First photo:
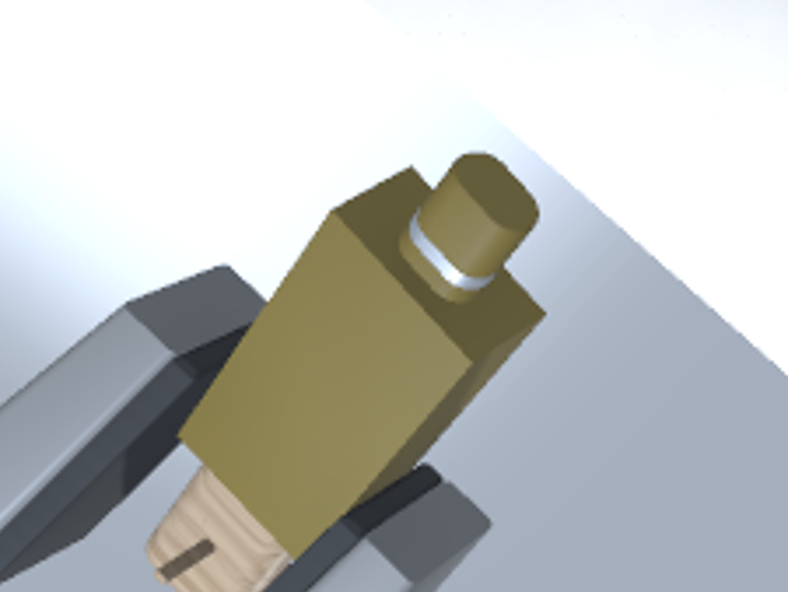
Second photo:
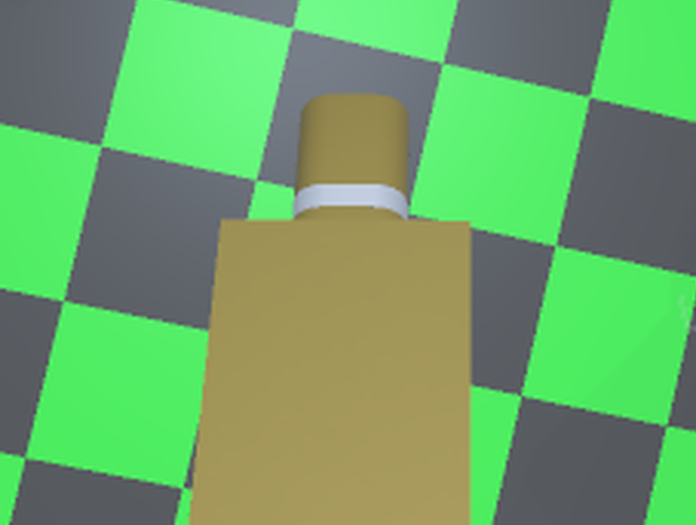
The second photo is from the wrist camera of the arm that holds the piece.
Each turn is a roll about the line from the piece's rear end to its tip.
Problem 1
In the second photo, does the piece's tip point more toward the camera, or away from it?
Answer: away
